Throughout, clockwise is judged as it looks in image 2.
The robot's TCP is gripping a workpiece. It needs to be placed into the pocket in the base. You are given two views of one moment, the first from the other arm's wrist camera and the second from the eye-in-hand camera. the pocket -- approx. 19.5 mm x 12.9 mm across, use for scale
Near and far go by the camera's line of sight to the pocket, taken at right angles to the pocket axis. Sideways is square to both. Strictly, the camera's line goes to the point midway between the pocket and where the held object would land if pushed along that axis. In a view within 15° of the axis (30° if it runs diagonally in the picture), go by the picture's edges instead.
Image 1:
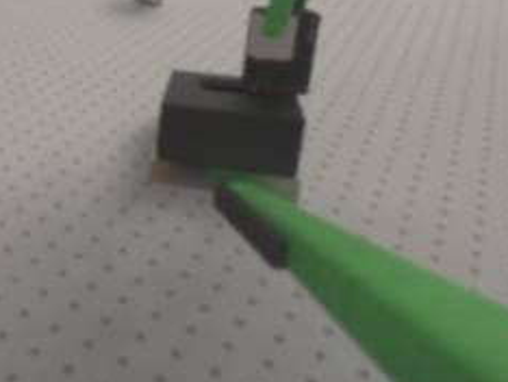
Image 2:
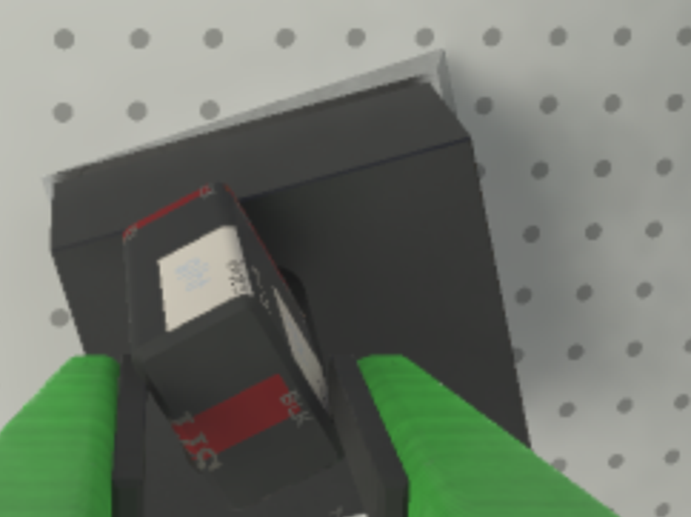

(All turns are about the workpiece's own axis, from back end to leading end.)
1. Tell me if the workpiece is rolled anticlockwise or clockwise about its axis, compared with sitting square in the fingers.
Anticlockwise
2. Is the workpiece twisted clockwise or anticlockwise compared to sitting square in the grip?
Anticlockwise
